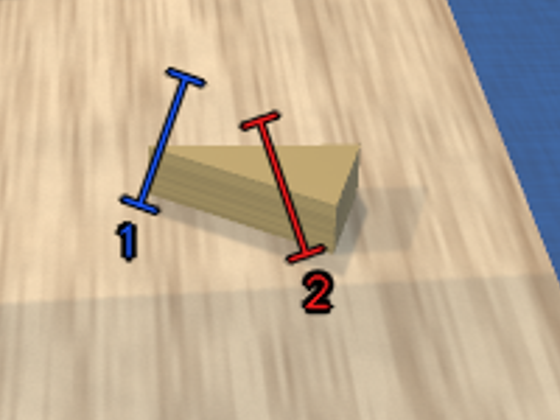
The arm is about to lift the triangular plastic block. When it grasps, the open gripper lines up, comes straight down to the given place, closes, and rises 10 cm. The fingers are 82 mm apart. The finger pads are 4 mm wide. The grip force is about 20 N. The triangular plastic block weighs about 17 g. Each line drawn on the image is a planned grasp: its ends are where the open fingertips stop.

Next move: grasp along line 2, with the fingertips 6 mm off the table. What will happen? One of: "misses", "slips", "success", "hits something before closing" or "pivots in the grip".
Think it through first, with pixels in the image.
Open fingertips: [260, 120] and [305, 254]
Way in: clear.
The fingers overlap it by 11 mm from their tips.
Width at the pads: 26 mm
Once gripped, the pads press on it about 15° from head-on.
Weight: about 17 g
Center of mass: [280, 188], 4 mm horizontally from the middle of where it's gripped
The pads can hold that.
Answer: success
